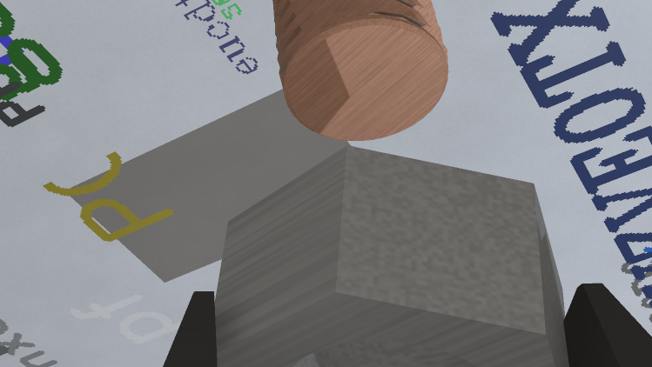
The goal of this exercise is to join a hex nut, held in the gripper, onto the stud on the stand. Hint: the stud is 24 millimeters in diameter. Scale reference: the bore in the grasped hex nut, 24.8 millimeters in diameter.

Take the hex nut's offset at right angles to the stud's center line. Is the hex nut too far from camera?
Yes
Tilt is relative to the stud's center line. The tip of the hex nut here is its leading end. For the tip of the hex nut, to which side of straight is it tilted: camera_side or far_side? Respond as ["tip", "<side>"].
["tip", "camera_side"]
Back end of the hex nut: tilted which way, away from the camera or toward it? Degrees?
Away from the camera, 2°
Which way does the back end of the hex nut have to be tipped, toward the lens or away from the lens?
Toward the lens
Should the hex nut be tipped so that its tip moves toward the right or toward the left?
Its tip should move toward the left.
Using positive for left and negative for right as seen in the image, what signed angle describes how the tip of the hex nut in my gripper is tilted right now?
-11°
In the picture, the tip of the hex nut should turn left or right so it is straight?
left
